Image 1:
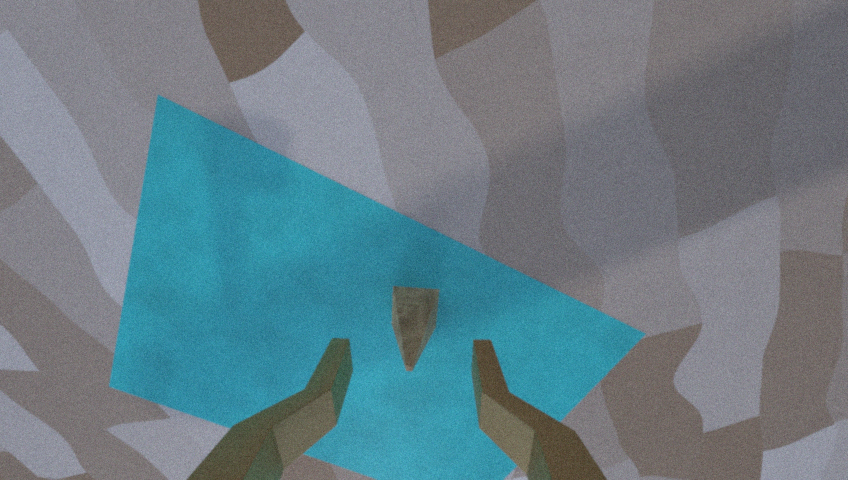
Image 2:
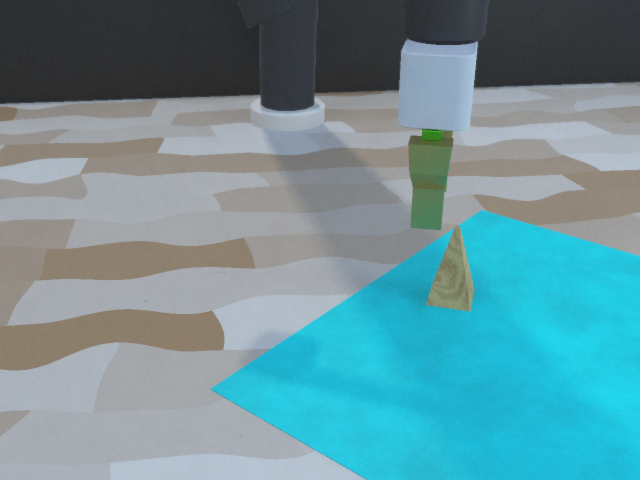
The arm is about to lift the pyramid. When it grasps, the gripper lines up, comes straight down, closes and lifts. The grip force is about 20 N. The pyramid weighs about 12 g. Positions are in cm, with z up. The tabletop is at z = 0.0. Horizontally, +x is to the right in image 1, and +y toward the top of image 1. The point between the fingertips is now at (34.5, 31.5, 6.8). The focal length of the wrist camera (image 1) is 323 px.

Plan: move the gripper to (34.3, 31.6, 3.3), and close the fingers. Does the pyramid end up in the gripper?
No.
